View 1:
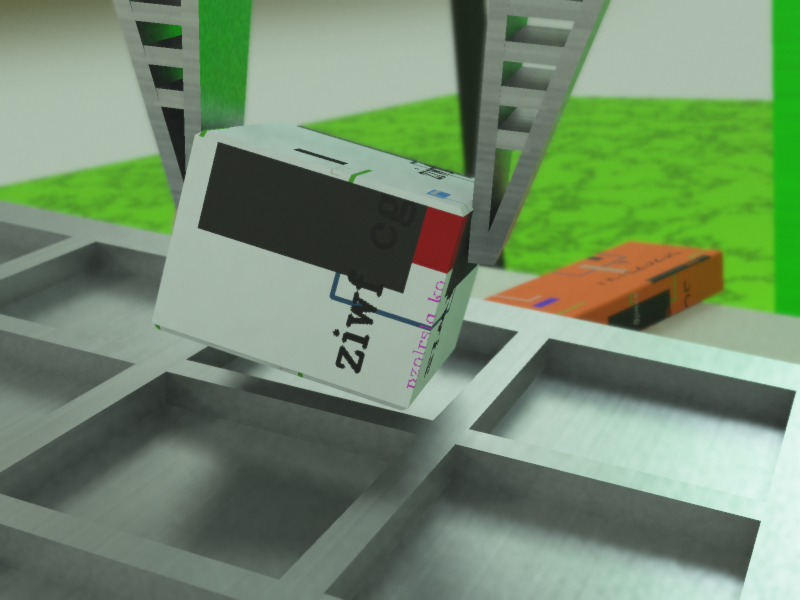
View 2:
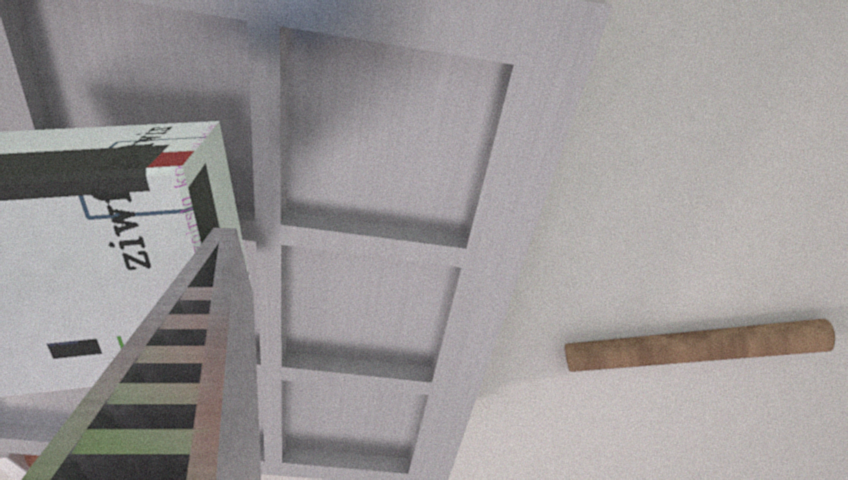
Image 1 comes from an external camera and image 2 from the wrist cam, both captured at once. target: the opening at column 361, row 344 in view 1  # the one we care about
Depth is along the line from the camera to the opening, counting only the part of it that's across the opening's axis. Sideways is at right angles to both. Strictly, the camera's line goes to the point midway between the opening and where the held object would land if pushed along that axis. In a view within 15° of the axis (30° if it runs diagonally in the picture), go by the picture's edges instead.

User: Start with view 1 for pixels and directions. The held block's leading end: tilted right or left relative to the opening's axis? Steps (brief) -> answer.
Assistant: Leading end at [314, 342]
20 mm back along its center line: [347, 219]
If it were straight, that would be at [321, 217]
The difference has a component of 25.9 px right
At about 6.67 px/mm, that's 25.9 / 6.67 = 3.9 mm
Its rear end leans asin(3.9 / 20) = 11° that way, so its leading end points left
=> left
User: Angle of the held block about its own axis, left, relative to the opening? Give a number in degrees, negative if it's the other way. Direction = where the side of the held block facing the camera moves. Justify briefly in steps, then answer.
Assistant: Across its leading end, its midline runs from [205, 306] to [426, 378]
Matched to the opening, that would run from [213, 303] to [421, 383]
So it's rolled about 9° right
=> -9
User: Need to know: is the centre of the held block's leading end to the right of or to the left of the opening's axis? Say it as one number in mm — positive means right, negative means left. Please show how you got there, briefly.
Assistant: Leading end at [314, 342], opening at [361, 344]
Gap along the axis ≈ 7.1 mm
Pushed straight in, it lands at [312, 384]
Its miss has a component of 46.8 px left
Scale that way ≈ 6.11 px/mm
Offset = 46.8 / 6.11 = 7.7 mm
=> -7.7
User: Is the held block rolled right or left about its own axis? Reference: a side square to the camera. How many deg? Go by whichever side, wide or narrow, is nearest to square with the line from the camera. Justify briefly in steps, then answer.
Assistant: Across its leading end, its midline runs from [205, 306] to [426, 378]
Square to the camera, that would run from [198, 311] to [428, 372]
So it's rolled about 12° left
=> left, 12°
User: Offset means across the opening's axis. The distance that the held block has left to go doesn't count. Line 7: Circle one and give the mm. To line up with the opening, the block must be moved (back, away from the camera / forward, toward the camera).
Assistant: Back, away from the camera, 17.6 mm
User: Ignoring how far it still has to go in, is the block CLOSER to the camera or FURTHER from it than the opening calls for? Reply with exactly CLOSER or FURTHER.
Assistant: CLOSER
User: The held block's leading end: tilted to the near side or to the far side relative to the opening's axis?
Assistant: near side
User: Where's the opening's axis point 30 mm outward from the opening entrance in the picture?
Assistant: [373, 173]
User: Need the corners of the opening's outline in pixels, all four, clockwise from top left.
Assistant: [185, 359], [306, 286], [518, 331], [433, 420]
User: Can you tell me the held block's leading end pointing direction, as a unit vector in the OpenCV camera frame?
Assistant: [-0.26, 0.94, 0.23]
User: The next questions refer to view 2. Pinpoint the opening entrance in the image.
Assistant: [140, 117]
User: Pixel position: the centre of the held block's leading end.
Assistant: [141, 217]
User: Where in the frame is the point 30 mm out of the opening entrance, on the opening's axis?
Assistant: [48, 193]
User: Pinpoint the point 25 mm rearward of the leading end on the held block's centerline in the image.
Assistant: [90, 279]
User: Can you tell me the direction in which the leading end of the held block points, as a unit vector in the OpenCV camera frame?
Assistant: [-0.16, -0.44, 0.88]
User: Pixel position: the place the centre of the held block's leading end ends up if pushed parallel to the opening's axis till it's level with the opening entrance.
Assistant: [156, 200]
